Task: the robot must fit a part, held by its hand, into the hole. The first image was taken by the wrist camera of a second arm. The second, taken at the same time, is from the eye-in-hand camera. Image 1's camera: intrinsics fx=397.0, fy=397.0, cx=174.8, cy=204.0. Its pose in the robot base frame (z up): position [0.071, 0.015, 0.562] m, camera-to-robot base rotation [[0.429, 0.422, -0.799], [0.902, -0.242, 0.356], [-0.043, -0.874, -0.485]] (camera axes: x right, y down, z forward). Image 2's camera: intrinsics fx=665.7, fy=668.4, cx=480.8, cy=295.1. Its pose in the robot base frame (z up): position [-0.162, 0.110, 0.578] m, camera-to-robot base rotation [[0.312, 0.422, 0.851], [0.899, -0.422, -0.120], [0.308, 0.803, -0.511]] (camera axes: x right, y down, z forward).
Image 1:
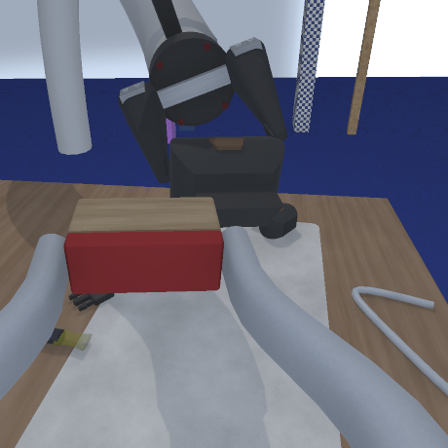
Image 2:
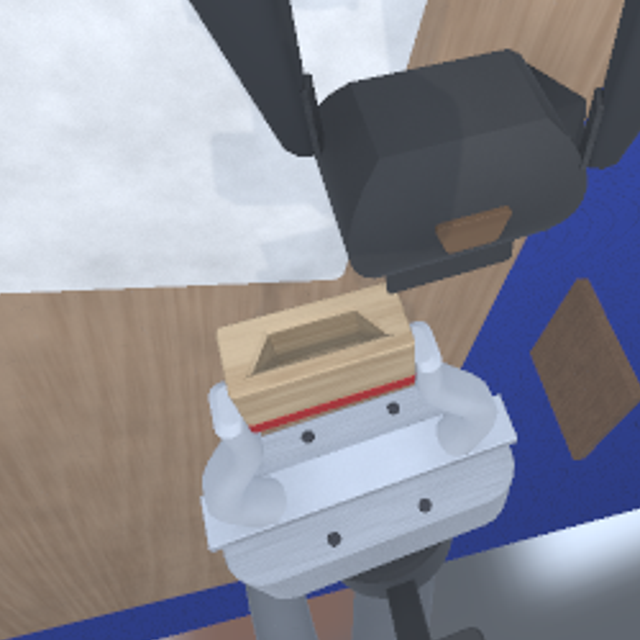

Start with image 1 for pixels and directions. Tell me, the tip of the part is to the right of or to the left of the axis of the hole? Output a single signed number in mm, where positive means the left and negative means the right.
-32.3
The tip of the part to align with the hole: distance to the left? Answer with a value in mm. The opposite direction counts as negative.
+32.3
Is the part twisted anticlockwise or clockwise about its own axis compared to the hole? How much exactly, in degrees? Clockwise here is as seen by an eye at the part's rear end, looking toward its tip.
0 degrees
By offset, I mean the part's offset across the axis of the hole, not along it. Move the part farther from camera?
No
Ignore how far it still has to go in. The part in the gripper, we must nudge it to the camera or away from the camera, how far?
To the camera, 10.3 mm.
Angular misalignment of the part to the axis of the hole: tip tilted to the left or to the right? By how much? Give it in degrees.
1 degree right
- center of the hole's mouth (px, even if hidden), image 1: [146, 221]
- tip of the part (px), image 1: [240, 218]
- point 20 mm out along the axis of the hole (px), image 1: [147, 191]
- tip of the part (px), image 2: [444, 263]
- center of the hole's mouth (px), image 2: [316, 335]
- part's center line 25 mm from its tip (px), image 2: [446, 198]
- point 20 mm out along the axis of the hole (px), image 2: [303, 292]
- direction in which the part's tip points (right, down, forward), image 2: [-0.06, 0.51, 0.86]
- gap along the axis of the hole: 8.3 mm
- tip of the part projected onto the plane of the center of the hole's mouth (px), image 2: [443, 282]
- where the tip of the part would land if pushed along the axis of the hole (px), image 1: [245, 231]
